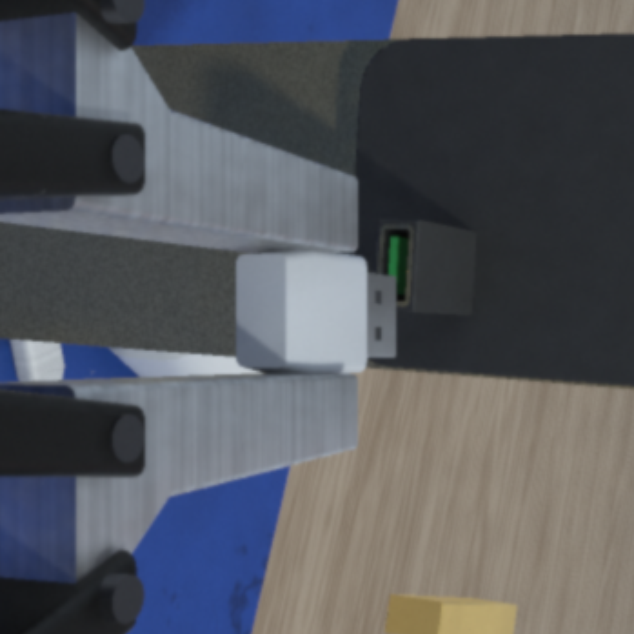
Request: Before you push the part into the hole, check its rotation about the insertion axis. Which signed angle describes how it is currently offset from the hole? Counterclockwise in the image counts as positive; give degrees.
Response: +4°
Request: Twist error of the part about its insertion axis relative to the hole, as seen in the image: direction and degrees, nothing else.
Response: counterclockwise 4°
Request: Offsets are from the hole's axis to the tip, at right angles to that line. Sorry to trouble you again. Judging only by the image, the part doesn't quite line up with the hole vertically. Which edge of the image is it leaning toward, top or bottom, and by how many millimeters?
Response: Bottom, 8.3 mm
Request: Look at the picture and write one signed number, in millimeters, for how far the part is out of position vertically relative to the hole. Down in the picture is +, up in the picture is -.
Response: +8.3 mm
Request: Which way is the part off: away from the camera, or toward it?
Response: toward
